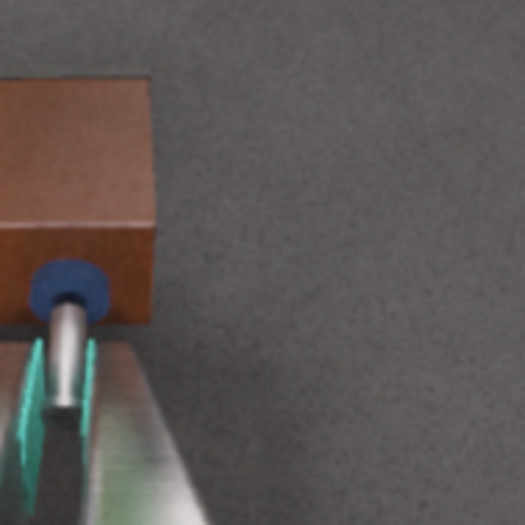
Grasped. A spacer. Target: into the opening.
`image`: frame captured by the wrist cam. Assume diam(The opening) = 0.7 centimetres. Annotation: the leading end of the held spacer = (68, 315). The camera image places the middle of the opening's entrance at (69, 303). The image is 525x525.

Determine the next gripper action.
It's lined up and straight, so push it straight in.
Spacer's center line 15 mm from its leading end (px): (65, 381)
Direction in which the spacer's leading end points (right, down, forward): [-0.03, -0.76, 0.65]
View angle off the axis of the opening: 51.1°
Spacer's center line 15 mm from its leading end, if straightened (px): (65, 381)
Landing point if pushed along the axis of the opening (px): (69, 302)
